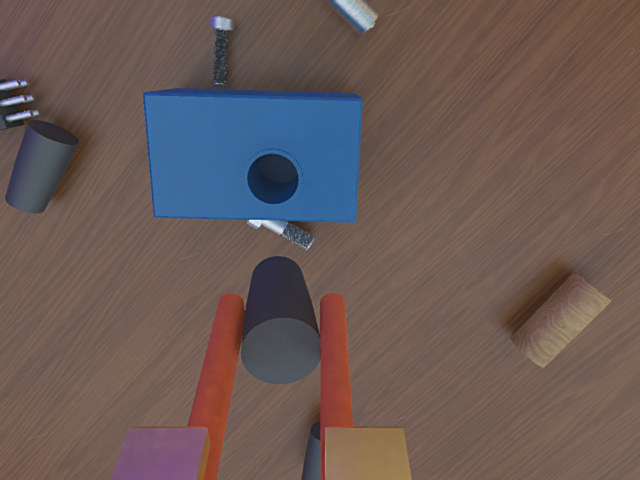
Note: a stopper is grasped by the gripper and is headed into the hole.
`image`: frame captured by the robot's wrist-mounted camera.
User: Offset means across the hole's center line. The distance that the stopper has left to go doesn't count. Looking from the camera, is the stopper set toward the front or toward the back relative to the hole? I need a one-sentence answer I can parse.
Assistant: It is set toward the back.
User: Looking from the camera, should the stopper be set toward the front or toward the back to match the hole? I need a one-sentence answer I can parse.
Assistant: It should be set toward the front.
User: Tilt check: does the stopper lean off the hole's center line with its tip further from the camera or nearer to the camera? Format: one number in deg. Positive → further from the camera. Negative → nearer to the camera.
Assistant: -3
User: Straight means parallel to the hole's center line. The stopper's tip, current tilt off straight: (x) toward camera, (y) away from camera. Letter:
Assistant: x
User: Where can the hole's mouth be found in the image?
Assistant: (272, 179)
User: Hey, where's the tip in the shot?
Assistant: (277, 278)
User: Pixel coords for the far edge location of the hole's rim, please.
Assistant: (266, 203)
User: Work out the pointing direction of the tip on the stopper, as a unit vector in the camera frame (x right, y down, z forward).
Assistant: [-0.11, -0.41, 0.90]
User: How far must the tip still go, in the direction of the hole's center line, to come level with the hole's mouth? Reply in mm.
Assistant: Hard to tell when looking along the axis: roughly 43 to 67 mm. A look from the side would help.
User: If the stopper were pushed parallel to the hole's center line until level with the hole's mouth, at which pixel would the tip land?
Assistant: (285, 239)
